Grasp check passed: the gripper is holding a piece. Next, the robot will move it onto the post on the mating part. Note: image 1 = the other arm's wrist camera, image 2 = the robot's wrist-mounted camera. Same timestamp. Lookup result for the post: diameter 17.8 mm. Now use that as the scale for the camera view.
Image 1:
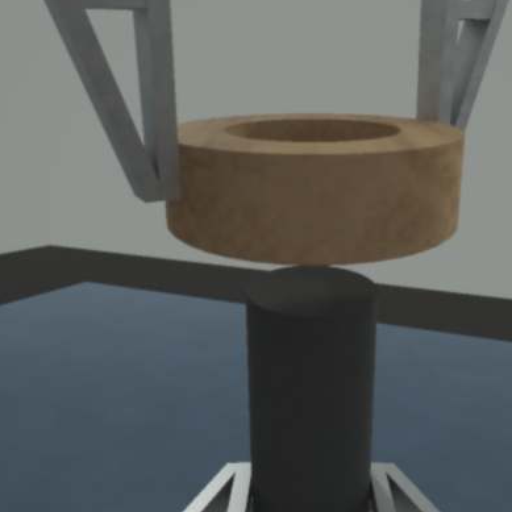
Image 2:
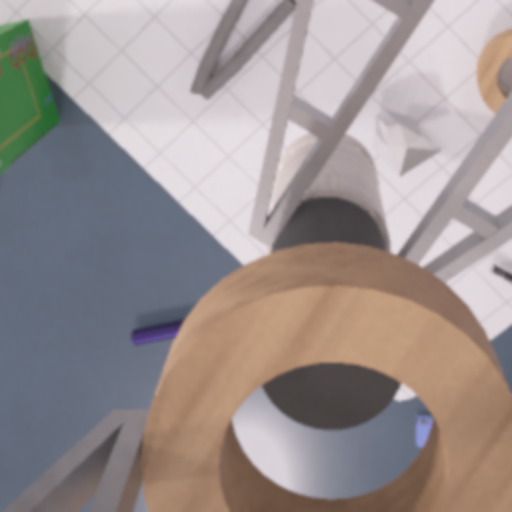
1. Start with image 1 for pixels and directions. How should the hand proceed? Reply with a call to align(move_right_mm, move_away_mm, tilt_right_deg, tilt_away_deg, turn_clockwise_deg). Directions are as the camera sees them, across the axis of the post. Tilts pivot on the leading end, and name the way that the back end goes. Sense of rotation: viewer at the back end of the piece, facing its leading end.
align(0.0, 0.0, 0, 0, 0)
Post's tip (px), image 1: (311,288)
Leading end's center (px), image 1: (311,217)
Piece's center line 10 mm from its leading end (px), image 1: (312,140)
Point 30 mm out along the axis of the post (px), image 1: (312,54)
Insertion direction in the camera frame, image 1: [0.00, 0.95, 0.30]
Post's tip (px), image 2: (330,360)
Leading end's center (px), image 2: (331,405)
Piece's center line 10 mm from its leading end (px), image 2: (333,461)
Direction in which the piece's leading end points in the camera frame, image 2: [0.02, -0.14, 0.99]
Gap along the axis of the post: 9.8 mm
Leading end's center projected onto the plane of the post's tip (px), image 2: (330,360)
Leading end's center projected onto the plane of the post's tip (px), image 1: (311,288)
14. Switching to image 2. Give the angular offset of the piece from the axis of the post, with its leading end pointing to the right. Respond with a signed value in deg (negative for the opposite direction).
0
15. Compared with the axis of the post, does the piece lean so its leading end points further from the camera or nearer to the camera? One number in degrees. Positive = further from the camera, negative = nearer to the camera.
0
